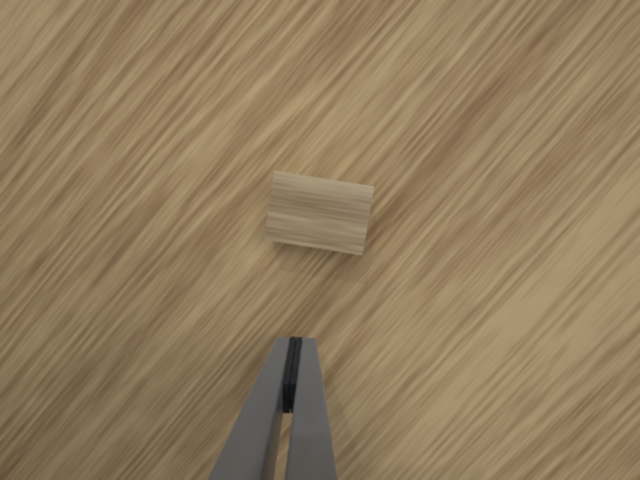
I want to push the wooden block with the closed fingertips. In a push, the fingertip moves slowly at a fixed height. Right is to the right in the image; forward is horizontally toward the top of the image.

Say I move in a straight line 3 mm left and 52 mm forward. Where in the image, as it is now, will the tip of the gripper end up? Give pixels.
(288, 226)

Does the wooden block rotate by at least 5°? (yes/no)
yes
